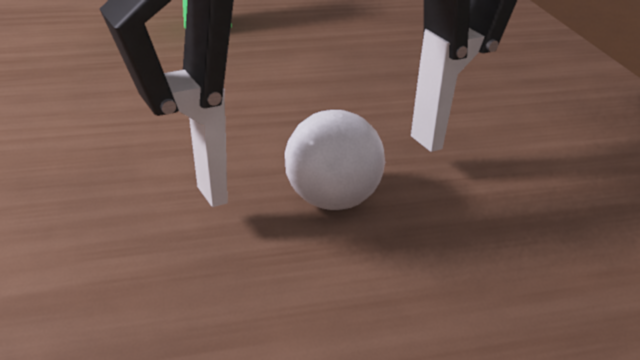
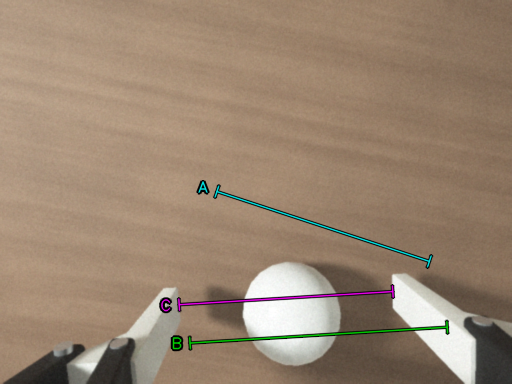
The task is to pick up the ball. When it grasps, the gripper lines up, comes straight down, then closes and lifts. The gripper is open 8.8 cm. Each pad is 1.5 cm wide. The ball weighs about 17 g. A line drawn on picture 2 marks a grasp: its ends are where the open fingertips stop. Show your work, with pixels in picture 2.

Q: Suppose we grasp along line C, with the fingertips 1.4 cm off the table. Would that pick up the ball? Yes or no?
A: Open fingertips: [179, 304] and [392, 291]
Way in: clear.
The fingers overlap it by 2.3 cm from their tips.
Width at the pads: 3.7 cm
Once gripped, the pads press on it head-on.
Weight: about 17 g
Center of mass: [291, 310], 0.3 cm horizontally from the middle of where it's gripped
The pads can hold that.
Answer: Yes
